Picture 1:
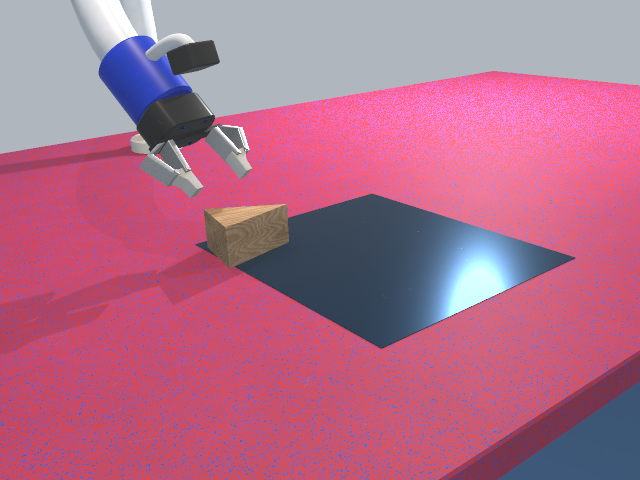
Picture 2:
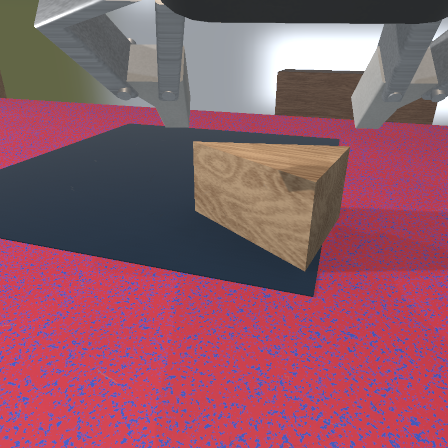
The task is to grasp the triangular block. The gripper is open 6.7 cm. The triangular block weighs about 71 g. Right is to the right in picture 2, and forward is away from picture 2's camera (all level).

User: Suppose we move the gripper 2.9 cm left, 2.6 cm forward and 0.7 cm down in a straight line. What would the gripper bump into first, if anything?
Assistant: Nothing
